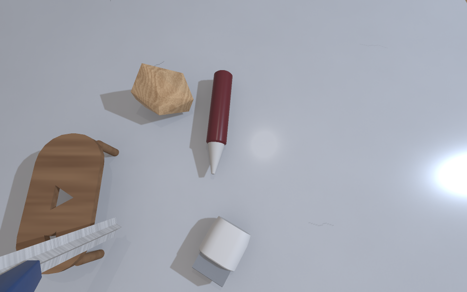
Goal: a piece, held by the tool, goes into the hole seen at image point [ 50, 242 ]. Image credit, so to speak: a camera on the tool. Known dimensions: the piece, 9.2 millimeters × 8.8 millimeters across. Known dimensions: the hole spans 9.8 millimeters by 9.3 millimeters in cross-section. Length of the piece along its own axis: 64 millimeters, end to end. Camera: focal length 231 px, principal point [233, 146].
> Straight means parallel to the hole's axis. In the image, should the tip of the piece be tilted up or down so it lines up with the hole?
down

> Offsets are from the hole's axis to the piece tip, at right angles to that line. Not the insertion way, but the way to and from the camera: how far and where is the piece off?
33.1 mm too close to the camera

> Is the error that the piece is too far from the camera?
No

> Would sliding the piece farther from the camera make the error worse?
No

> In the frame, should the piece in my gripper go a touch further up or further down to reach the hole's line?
down

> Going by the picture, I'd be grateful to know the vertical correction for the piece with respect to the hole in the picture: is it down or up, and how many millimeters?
Down, 3.1 mm
